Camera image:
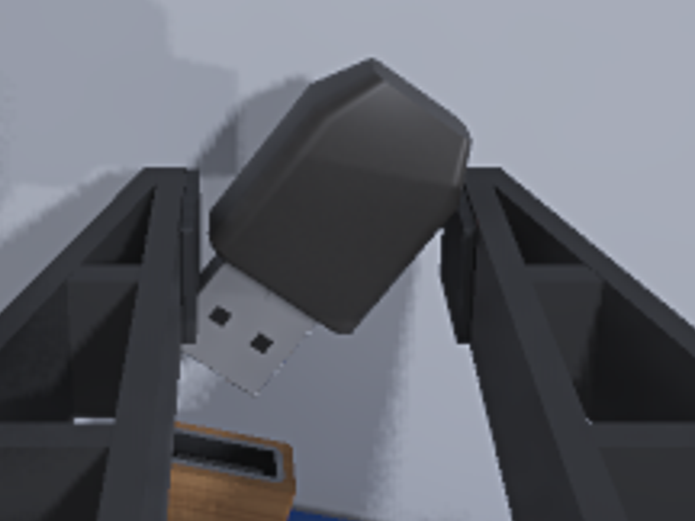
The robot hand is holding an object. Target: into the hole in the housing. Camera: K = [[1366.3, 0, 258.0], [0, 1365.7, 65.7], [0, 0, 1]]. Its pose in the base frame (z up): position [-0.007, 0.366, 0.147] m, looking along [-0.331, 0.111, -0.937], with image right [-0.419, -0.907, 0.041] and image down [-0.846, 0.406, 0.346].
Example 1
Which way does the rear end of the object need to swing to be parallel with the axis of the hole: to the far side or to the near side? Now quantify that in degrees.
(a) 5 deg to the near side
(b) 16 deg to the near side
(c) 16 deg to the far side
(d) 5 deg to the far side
a
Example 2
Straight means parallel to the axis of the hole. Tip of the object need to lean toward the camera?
No
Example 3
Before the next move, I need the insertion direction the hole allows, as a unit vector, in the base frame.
[-0.77, 0.63, 0.00]
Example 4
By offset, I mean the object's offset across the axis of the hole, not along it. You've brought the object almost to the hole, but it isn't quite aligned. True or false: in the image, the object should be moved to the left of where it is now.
False
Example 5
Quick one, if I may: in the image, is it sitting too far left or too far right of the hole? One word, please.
left
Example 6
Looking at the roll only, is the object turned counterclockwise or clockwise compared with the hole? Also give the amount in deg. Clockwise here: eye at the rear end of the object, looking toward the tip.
clockwise, 2 deg
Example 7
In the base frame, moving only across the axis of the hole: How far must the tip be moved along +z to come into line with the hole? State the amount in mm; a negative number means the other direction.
0
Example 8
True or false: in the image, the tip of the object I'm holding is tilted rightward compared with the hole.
False
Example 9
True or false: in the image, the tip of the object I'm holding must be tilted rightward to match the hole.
True
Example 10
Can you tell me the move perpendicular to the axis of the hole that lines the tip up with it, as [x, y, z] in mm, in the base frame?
[-2.6, -3.2, 0.4]
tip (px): (208, 358)
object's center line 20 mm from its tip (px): (323, 217)
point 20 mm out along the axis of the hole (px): (268, 296)
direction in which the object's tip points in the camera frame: [-0.60, 0.77, 0.24]
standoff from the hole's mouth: 11 mm
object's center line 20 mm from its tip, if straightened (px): (256, 191)
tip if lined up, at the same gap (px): (247, 368)
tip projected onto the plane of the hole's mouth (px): (183, 444)
